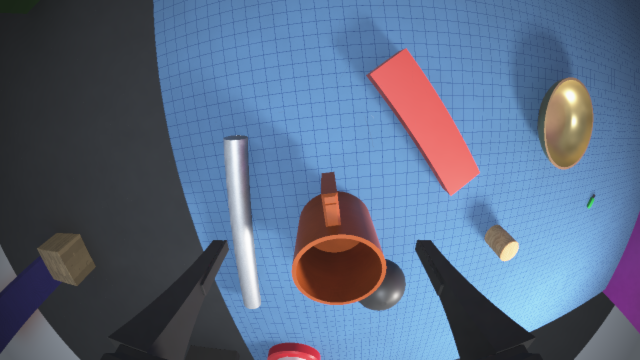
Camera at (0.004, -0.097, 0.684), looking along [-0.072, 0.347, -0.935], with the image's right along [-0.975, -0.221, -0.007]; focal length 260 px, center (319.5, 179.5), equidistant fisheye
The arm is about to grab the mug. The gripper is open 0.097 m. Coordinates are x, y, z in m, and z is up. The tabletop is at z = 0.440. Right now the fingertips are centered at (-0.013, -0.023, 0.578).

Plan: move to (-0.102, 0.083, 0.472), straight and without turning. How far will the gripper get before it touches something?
About 0.093 m

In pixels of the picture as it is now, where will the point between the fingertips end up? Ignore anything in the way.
(379, 280)

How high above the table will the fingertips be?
0.032 m

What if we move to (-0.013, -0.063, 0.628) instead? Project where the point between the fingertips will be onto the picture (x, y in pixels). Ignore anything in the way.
(357, 236)

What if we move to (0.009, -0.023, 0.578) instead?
(278, 238)

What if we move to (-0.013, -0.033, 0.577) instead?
(326, 229)

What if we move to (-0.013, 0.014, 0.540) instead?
(309, 258)

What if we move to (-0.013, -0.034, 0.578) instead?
(327, 229)

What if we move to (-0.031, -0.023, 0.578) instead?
(357, 253)

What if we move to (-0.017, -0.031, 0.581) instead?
(335, 237)
